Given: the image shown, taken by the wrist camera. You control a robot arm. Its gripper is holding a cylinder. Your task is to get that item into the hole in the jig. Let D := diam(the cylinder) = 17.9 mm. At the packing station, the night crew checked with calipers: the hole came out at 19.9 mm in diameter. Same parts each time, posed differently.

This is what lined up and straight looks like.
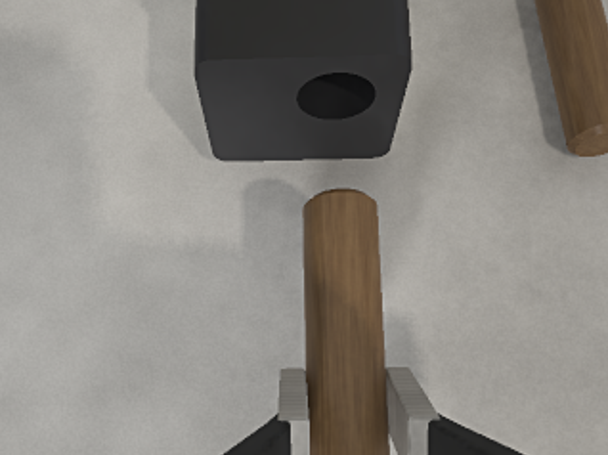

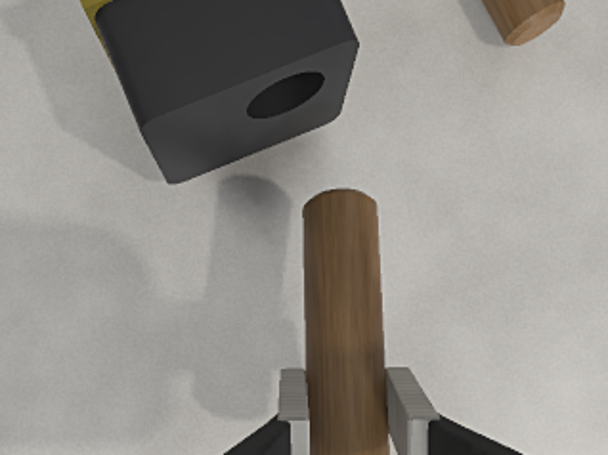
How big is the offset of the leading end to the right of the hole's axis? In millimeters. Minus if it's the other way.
2.0
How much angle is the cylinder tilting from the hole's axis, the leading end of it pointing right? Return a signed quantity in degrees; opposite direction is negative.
19
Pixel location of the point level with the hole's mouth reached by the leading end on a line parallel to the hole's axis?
x=296, y=100

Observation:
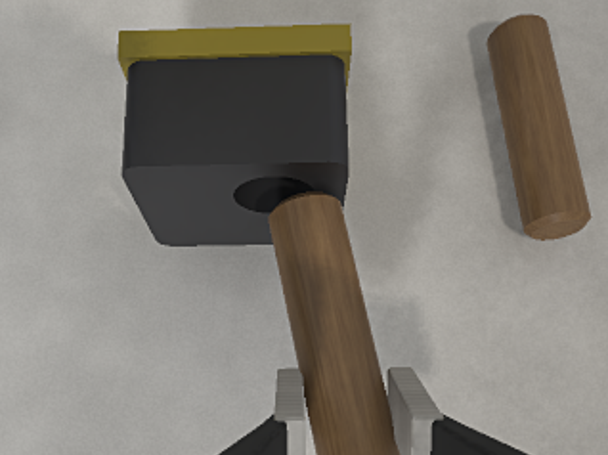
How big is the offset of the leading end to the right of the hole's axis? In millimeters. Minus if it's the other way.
7.0
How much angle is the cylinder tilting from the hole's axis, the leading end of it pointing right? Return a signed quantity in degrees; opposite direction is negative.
-10
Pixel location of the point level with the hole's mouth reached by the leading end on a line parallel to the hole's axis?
x=303, y=197

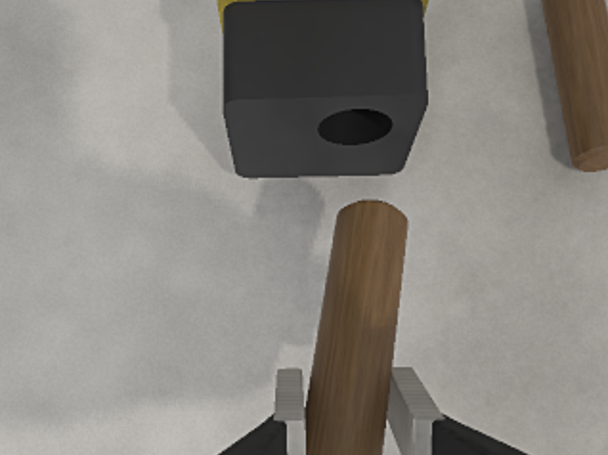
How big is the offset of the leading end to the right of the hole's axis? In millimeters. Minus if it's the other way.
3.7
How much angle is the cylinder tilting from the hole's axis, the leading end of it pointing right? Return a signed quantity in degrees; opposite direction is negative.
8
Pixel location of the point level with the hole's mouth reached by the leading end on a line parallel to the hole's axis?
x=368, y=116

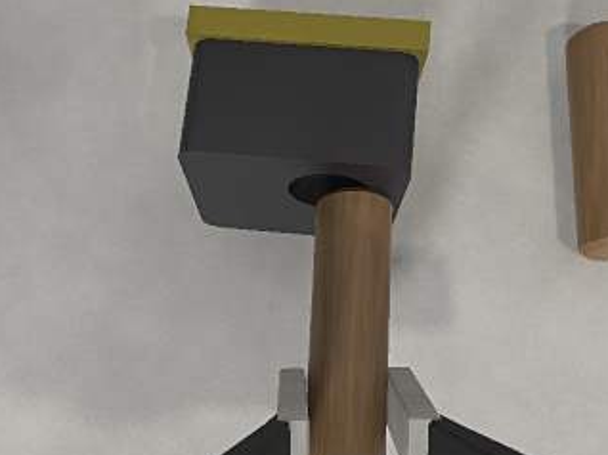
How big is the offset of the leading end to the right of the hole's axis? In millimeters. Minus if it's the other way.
6.0
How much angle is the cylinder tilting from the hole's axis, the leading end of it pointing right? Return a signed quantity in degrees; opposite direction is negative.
-3
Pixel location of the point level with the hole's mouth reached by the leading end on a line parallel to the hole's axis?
x=354, y=198

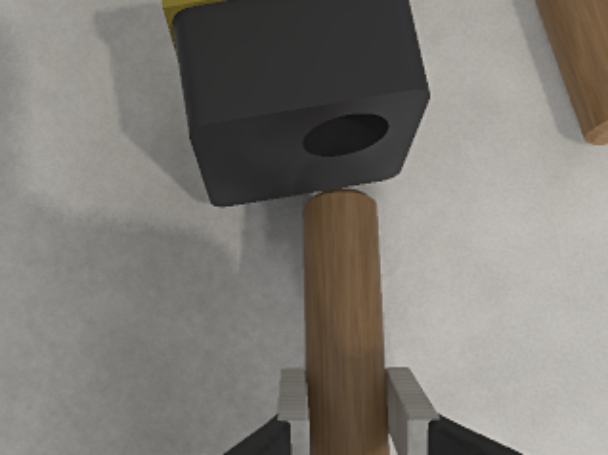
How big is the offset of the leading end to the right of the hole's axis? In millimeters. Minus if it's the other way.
-4.2
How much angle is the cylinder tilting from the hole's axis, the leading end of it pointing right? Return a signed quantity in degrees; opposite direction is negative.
8
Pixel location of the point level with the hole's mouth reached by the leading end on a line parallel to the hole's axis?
x=331, y=158

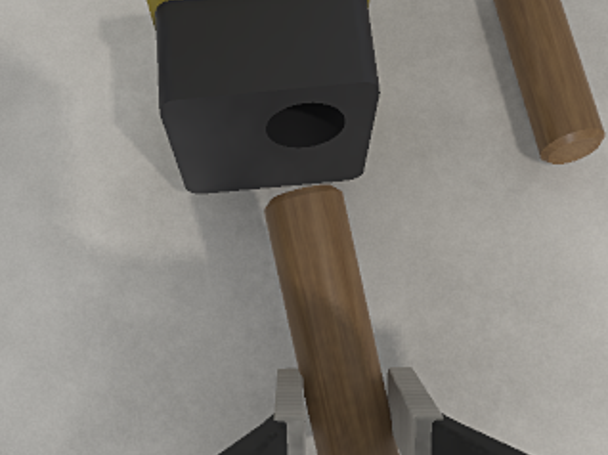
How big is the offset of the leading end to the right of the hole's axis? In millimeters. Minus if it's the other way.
-2.6
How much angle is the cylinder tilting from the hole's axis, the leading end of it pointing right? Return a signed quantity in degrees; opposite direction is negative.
-6
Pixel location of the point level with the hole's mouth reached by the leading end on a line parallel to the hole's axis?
x=291, y=98

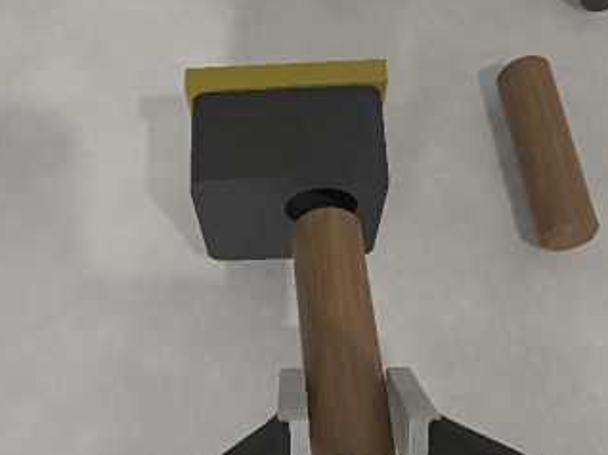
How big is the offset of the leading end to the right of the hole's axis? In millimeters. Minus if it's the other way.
0.8
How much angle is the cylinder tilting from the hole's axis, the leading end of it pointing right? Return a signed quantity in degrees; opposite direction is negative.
-3
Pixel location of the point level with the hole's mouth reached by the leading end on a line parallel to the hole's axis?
x=323, y=194
